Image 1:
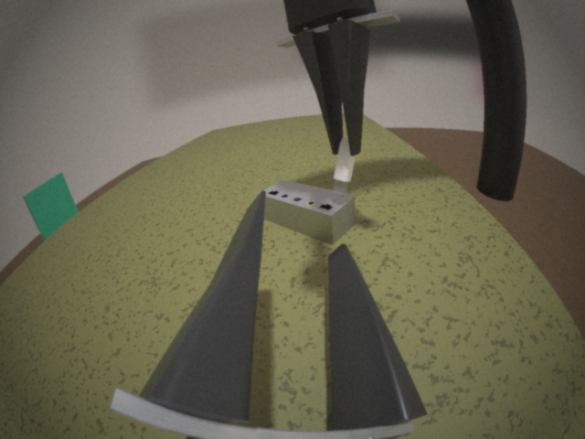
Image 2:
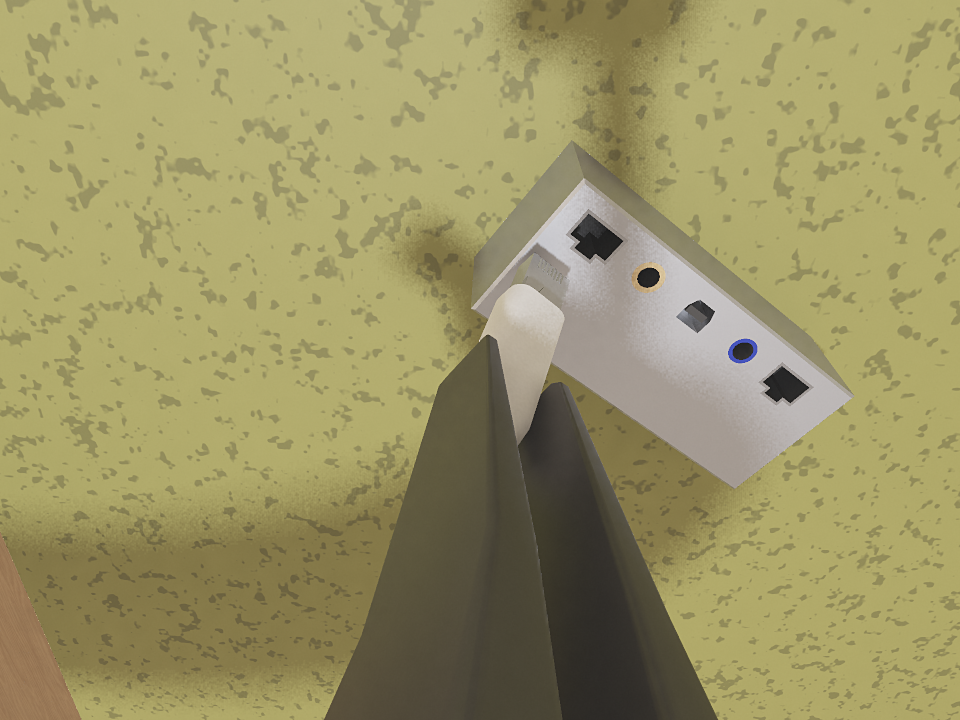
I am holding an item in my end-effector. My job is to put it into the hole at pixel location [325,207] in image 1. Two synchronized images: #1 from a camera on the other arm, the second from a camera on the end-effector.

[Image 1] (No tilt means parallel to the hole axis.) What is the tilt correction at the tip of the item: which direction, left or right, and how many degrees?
Right, 14.6°
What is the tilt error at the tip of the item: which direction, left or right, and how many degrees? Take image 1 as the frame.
Left, 14.6°
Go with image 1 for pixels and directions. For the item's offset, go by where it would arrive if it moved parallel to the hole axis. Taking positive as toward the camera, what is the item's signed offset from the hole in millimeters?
-7 mm
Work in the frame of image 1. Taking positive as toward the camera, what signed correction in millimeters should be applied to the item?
+7 mm
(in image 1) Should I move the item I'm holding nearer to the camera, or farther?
I should move it nearer.
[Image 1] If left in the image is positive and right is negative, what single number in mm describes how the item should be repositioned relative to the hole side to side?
+13 mm
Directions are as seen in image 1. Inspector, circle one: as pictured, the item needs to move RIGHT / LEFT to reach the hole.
Left
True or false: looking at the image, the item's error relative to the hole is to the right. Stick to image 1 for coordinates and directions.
True
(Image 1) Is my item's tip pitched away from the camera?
No.
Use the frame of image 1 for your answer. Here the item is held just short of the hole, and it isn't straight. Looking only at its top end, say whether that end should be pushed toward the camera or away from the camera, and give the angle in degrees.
Toward the camera, 13.1°
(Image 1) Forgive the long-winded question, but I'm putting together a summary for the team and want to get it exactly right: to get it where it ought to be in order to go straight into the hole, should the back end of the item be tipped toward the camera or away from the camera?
Toward
